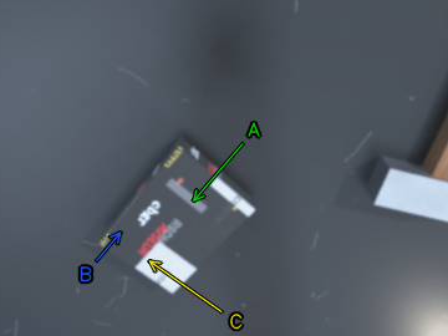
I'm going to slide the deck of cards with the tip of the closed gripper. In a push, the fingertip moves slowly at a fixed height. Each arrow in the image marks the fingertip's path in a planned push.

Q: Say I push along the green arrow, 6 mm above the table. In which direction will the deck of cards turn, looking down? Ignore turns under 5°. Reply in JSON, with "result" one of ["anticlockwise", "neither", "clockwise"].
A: {"result": "neither"}
